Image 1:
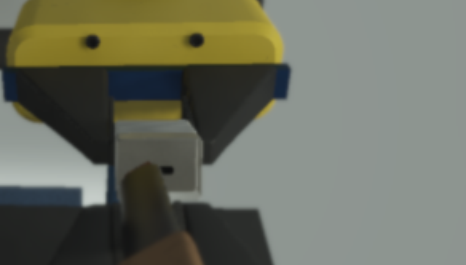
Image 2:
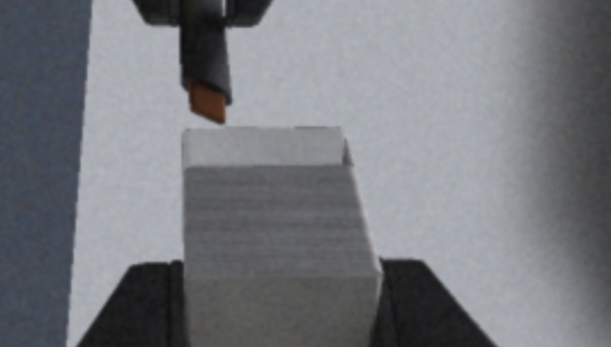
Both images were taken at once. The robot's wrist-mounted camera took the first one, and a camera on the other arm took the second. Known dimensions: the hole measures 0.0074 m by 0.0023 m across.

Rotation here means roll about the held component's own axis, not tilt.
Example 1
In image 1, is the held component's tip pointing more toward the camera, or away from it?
Away

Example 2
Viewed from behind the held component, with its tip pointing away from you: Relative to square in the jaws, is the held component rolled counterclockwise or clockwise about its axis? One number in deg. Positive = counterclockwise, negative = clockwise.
31
